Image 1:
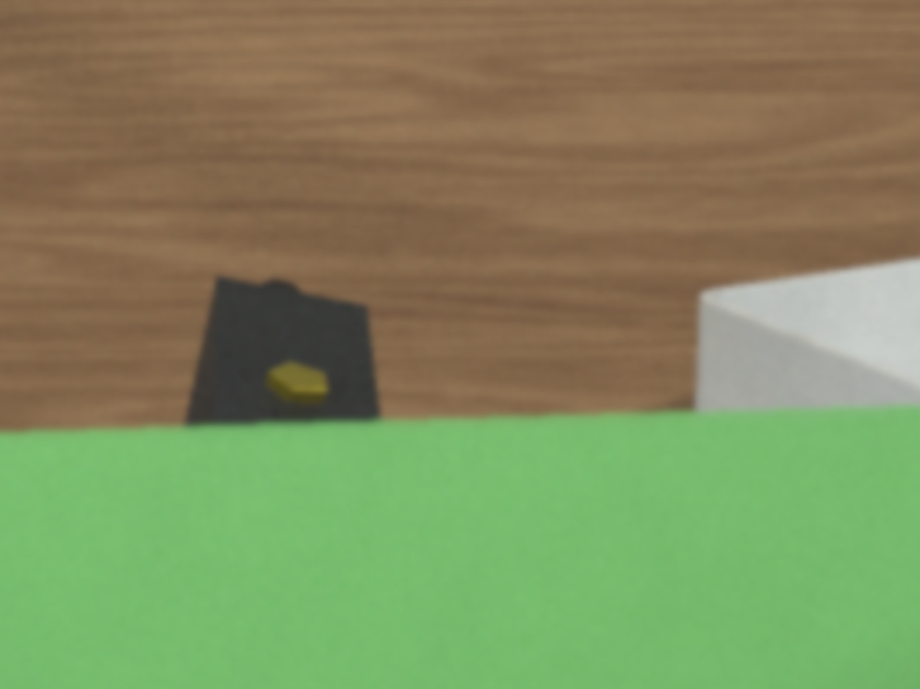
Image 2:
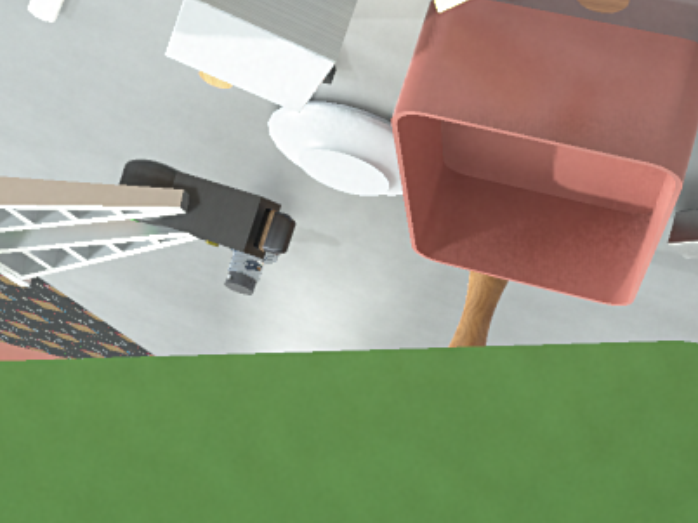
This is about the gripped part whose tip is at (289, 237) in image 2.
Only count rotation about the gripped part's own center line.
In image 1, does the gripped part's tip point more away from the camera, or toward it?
Away
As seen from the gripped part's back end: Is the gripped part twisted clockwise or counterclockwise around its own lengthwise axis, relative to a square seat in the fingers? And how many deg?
13.9° clockwise
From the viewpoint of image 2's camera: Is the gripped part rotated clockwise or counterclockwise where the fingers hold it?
Counterclockwise
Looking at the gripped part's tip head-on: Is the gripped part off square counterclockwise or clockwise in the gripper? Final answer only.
Counterclockwise
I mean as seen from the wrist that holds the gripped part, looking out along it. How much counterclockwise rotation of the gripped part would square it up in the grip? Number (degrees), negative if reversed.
13.9
